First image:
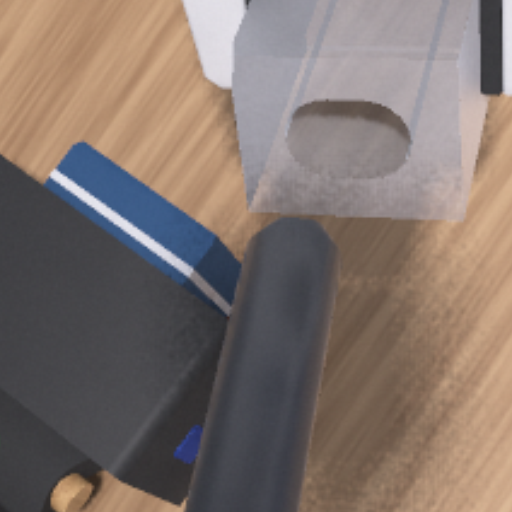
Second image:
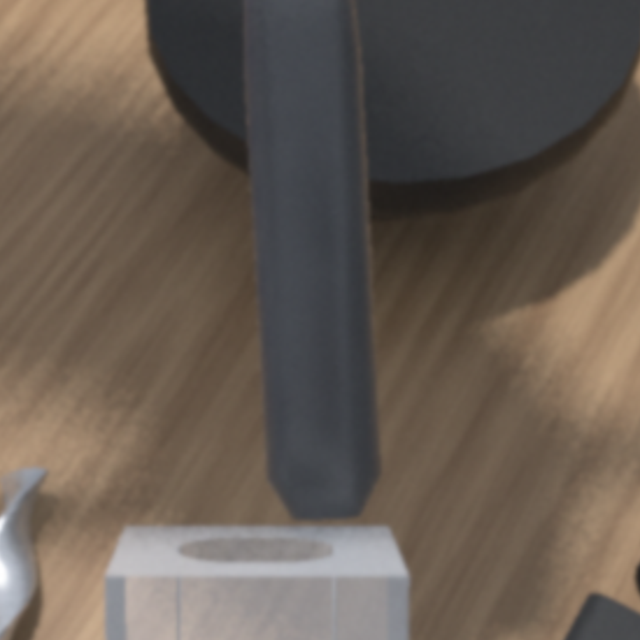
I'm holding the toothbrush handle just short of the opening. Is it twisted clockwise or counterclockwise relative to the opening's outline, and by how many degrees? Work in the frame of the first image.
Clockwise, 7 degrees.
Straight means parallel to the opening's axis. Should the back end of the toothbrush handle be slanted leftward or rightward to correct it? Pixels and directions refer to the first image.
It should be slanted leftward.
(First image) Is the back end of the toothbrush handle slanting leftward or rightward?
It slants rightward.
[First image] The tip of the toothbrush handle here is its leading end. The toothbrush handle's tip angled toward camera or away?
toward
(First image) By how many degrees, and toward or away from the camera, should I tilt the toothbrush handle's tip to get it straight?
3 degrees, away from the camera.
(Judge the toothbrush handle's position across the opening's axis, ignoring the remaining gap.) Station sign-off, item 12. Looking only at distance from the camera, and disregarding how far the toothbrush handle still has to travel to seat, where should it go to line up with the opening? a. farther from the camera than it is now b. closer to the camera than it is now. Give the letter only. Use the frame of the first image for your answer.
b
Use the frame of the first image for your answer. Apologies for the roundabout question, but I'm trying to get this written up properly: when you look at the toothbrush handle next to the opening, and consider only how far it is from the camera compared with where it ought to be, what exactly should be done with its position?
Move it closer to the camera
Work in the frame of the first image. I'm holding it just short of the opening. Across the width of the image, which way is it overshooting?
To the left.
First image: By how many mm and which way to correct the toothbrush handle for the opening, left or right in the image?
2.2 mm right
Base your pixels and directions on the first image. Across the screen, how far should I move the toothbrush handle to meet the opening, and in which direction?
2.2 mm to the right
